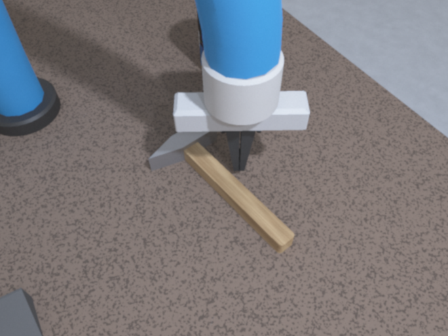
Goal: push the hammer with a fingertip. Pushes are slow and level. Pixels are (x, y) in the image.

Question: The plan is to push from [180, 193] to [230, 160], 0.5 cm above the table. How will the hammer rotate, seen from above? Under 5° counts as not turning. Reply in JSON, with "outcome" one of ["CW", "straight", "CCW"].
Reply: {"outcome": "CCW"}
